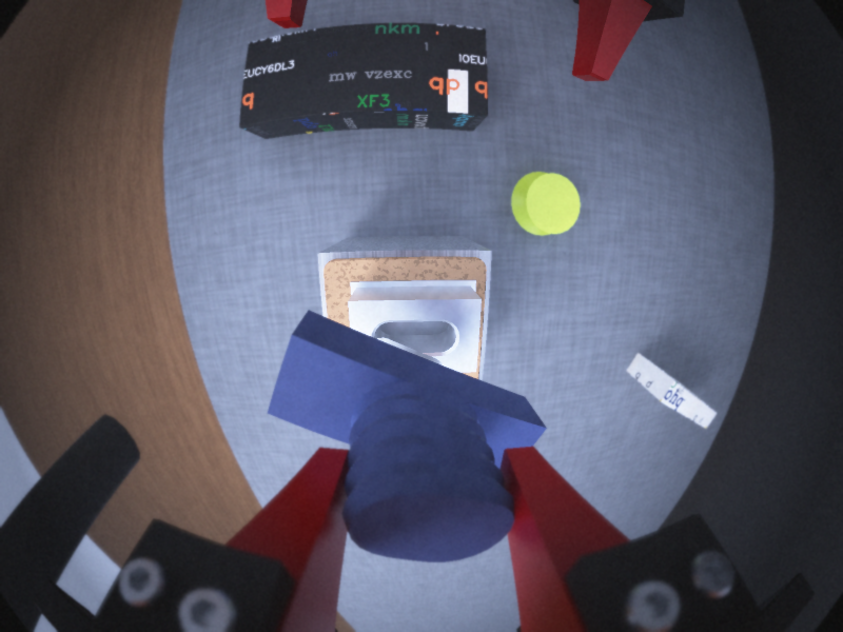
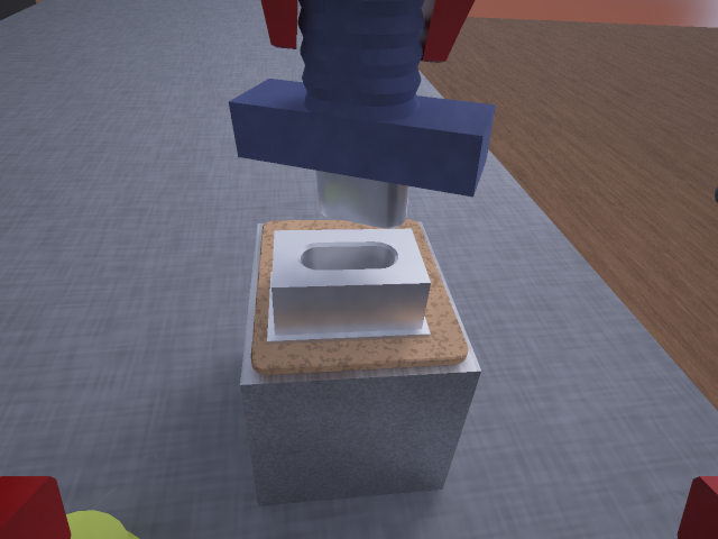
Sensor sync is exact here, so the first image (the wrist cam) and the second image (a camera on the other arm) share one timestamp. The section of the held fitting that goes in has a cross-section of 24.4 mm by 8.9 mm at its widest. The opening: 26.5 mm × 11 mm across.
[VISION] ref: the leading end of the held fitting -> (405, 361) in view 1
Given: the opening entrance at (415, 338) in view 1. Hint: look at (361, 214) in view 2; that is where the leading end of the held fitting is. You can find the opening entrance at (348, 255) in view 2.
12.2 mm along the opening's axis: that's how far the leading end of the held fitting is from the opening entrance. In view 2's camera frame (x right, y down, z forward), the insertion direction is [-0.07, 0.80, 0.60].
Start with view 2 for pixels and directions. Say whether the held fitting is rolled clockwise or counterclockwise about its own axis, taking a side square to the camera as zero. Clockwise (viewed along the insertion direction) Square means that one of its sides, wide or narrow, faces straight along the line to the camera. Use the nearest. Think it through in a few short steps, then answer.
Across its tip, its midline runs from (322, 207) to (402, 222)
Square to the camera, that would run from (318, 214) to (404, 214)
So it's rolled about 20° clockwise
Answer: clockwise
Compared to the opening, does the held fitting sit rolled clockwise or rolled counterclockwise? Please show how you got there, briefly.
Across its tip, its midline runs from (322, 207) to (402, 222)
Matched to the opening, that would run from (318, 217) to (403, 212)
So it's rolled about 27° clockwise
Answer: clockwise
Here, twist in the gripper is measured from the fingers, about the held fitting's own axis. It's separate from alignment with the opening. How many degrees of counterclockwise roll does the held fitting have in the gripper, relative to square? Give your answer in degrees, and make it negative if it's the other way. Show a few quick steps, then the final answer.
Across its tip, its midline runs from (322, 207) to (402, 222)
Square in the fingers, that would run from (318, 217) to (403, 212)
So it's rolled about 27° clockwise
Answer: -27
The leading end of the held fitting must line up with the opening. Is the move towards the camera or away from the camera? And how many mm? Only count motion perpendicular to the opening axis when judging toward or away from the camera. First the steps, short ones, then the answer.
View 2: tip at (361, 214), opening at (348, 255)
View 1: tip at (405, 361), opening at (415, 338)
Let g be the gap along the axis, d the offset away from view 2's camera, and s the offset to the right in view 2
s ≈ 2.9 mm
In view 2 it looks 10.9 mm out along the axis: 0.8 g + 0.6 d - 0.01 s = 10.9
In view 1 it looks 6.1 mm out along the axis: 0.4 g + 0.9 d - 0.19 s = 6.1
Solving: g = 12.2 mm, d = 2.0 mm
Answer: 2.0 mm towards
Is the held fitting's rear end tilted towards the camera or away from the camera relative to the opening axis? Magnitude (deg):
0°
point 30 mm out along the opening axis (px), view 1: (420, 390)
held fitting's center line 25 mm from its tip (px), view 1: (414, 414)
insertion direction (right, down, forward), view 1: [-0.05, -0.33, 0.94]
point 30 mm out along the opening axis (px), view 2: (353, 155)
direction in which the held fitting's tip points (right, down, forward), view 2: [0.00, 0.80, 0.61]
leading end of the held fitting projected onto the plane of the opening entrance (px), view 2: (359, 251)
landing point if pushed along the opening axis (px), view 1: (405, 343)
